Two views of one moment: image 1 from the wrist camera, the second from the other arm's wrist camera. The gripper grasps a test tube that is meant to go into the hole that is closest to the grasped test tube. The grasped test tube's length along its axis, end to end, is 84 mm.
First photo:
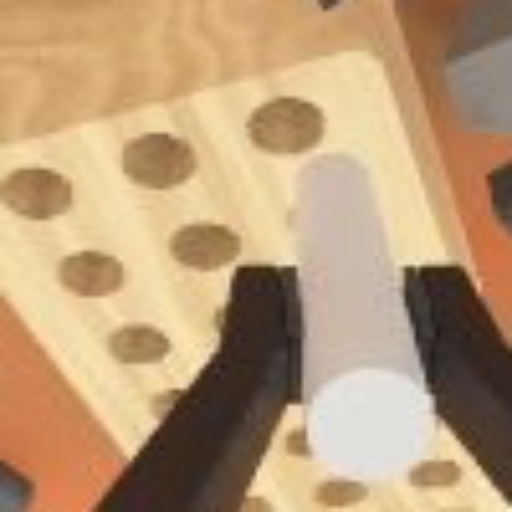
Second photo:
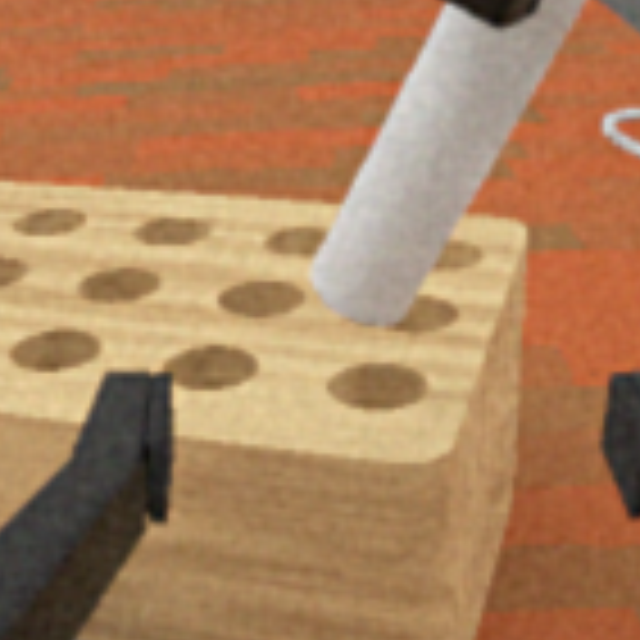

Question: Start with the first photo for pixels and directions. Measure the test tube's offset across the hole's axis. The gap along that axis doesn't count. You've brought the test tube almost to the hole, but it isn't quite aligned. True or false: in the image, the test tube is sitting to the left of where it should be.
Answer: False

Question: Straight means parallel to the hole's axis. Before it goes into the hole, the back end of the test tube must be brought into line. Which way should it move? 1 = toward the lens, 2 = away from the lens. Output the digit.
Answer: 2

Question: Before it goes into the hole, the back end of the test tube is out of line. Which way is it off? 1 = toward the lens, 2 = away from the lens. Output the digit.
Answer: 1
